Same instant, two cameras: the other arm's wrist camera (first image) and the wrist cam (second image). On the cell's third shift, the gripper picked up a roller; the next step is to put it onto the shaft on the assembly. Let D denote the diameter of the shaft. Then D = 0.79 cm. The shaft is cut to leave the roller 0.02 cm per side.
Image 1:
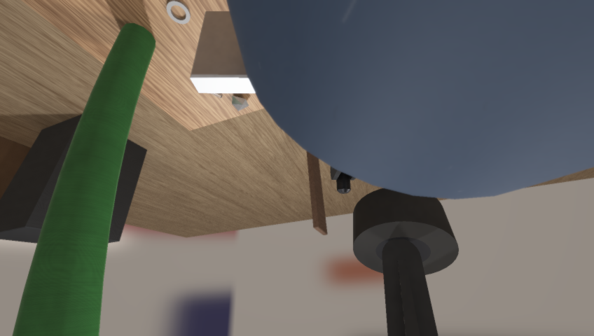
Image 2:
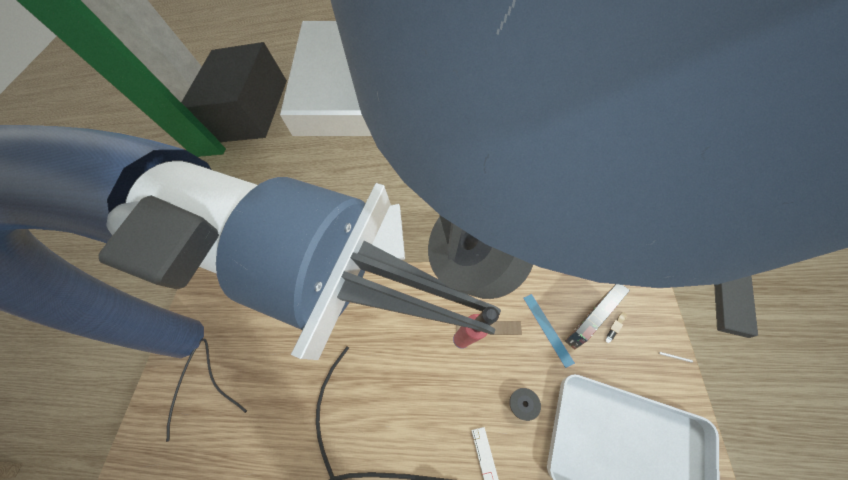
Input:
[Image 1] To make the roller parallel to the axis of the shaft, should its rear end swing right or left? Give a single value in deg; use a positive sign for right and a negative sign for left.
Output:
1
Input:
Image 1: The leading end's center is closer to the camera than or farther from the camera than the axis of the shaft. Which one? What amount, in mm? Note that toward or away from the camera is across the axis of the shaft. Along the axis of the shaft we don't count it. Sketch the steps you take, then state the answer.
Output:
Image 1: leading end at (395, 215), shaft at (344, 192)
Image 2: leading end at (490, 253), shaft at (491, 314)
Let g be the gap along the axis, d the offset away from image 1's camera, and s the offset to the right in image 1
s ≈ 25.4 mm
In image 1 it looks 12.5 mm out along the axis: 0.98 g + 0.2 d - 0.02 s = 12.5
In image 2 it looks 17.8 mm out along the axis: 0.23 g + 0.73 d + 0.64 s = 17.8
Solving: g = 13.7 mm, d = -2.2 mm
Answer: 2.2 mm closer
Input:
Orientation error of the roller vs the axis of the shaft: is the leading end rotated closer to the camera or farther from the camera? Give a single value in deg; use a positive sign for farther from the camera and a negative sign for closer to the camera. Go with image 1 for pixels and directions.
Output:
35
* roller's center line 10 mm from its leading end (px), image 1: (398, 232)
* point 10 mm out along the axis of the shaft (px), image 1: (345, 210)
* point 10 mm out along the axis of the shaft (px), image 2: (495, 310)
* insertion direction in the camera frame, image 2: [0.02, 0.37, 0.93]
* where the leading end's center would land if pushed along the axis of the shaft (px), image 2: (485, 262)
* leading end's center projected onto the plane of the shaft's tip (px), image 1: (392, 189)
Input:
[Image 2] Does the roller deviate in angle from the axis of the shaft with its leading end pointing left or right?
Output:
right
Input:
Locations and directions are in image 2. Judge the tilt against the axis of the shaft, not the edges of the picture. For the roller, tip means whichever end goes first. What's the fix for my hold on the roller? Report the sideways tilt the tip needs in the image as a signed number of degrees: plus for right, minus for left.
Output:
-35°
